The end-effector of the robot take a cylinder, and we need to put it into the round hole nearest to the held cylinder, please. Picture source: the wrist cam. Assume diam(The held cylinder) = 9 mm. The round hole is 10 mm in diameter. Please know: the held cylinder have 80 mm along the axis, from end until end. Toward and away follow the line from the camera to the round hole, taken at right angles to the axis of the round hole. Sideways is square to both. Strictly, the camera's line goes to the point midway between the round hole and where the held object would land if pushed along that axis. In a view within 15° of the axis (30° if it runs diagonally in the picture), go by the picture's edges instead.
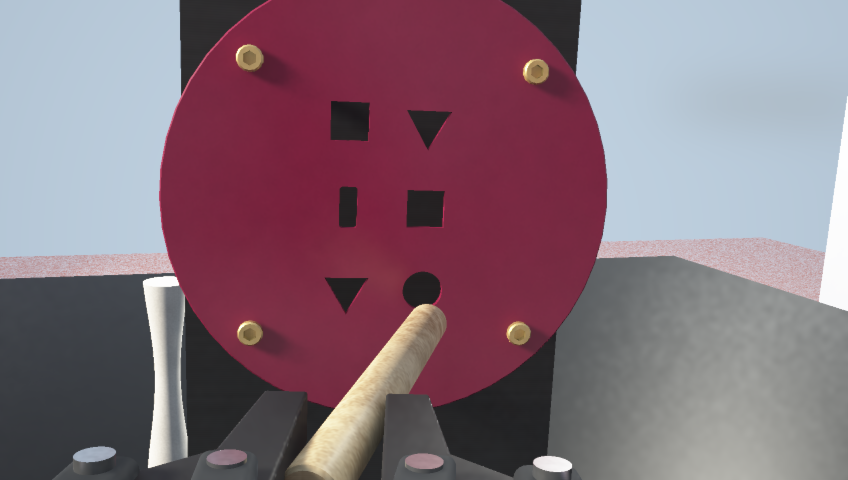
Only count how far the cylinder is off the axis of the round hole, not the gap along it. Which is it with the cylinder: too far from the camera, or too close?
Too far from the camera, 3 mm.

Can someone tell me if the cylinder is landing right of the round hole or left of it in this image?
It's landing left of it.

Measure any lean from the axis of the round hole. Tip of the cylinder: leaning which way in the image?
Right

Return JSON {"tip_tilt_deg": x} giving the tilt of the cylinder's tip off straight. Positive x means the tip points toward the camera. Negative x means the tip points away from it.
{"tip_tilt_deg": -7.9}

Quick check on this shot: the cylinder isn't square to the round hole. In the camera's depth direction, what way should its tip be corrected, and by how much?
Toward the camera, 7.9°
